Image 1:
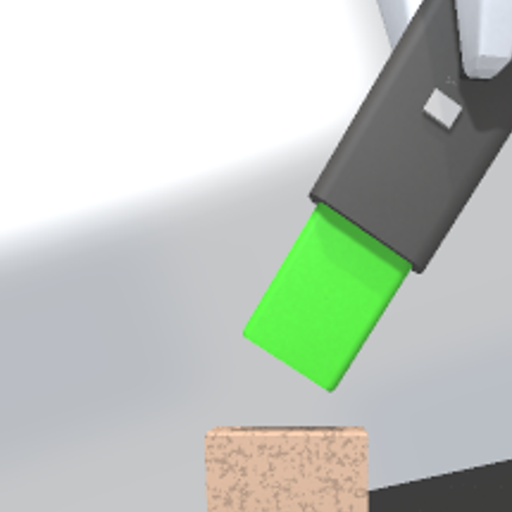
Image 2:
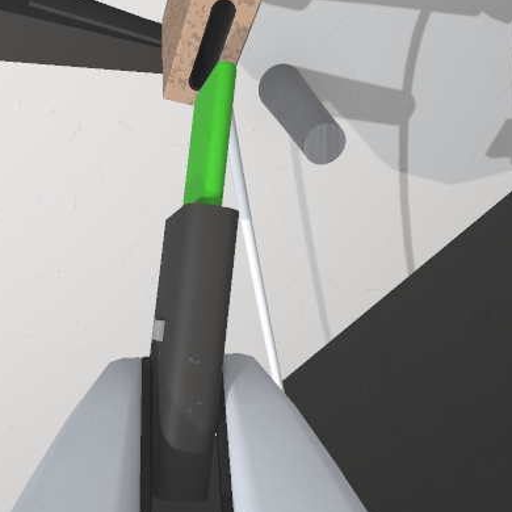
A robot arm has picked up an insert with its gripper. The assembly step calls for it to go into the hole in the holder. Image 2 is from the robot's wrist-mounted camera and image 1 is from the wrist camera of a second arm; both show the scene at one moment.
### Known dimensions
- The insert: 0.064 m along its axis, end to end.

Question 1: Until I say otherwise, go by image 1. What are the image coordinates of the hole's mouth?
(287, 429)

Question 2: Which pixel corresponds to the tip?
(287, 364)

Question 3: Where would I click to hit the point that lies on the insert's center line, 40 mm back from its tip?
(431, 127)

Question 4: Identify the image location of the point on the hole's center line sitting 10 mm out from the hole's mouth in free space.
(287, 364)

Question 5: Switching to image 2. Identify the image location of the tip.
(214, 82)

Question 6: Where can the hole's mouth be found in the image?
(211, 48)

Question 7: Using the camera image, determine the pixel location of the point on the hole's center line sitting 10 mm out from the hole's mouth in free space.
(214, 82)

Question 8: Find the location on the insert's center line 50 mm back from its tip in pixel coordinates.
(180, 387)

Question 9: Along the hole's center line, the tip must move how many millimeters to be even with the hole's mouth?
10.1 mm

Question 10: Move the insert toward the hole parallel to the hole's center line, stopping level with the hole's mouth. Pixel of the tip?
(211, 48)

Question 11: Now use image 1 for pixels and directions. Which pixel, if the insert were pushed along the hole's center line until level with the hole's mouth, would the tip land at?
(287, 429)

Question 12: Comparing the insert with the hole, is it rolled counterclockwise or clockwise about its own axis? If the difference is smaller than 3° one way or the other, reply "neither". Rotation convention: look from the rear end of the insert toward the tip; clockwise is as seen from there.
neither

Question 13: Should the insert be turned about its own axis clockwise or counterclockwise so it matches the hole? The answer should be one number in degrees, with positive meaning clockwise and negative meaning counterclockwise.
1

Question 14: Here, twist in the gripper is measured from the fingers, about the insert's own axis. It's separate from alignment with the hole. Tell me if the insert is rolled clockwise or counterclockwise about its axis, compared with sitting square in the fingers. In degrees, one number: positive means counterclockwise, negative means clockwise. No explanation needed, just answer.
-13

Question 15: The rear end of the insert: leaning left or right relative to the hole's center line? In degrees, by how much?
right, 32°

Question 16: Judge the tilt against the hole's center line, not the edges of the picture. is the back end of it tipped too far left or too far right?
right

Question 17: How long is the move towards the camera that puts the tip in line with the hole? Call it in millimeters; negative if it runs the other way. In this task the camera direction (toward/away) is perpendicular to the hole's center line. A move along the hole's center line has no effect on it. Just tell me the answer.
0.0

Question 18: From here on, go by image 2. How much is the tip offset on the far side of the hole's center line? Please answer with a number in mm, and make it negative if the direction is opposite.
0.0
